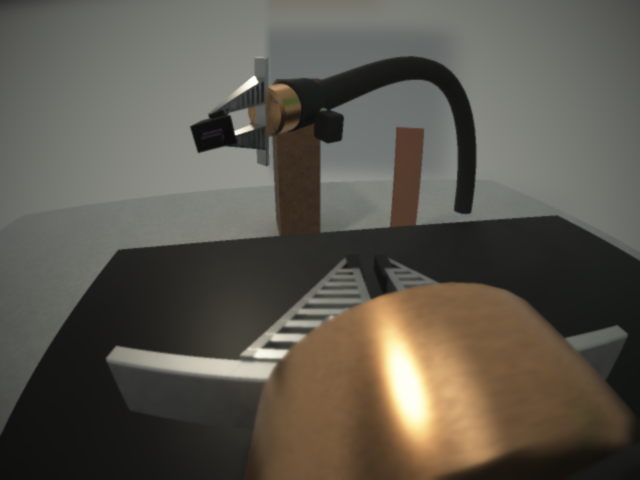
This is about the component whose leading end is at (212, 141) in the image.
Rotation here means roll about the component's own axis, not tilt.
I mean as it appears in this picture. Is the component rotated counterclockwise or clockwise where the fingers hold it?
Counterclockwise
